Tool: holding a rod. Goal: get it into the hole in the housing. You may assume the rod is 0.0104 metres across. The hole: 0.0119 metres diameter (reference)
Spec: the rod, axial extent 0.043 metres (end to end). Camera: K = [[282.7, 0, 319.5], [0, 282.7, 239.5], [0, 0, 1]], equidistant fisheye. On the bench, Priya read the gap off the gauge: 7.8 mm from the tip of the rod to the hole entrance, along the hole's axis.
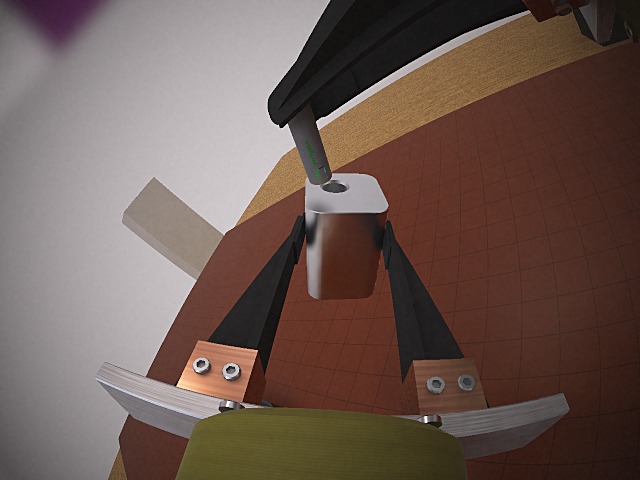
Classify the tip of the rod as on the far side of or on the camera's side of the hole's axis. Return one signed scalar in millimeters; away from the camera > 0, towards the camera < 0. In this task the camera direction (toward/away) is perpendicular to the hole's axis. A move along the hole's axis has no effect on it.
-7.8
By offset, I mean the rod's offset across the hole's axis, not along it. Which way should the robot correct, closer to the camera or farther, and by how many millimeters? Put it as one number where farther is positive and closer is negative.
+7.8 mm
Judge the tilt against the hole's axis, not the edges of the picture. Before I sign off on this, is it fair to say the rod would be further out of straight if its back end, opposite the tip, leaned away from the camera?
No
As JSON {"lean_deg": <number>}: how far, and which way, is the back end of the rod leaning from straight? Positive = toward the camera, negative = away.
{"lean_deg": 13}
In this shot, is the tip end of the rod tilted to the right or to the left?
It's tilted to the right.
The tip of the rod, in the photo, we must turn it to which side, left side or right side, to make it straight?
left
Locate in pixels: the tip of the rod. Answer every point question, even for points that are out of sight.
(320,177)
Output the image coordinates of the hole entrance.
(334,186)
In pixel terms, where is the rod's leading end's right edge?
(332,175)
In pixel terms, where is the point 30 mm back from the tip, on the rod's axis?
(300,117)
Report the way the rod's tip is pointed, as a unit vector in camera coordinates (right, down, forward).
[0.26, 0.63, 0.73]
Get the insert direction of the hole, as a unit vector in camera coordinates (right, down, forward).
[-0.01, 0.80, 0.60]
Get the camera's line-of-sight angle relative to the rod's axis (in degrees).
55°
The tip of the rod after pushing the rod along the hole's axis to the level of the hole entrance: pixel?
(320,193)
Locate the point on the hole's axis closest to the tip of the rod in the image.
(335,170)
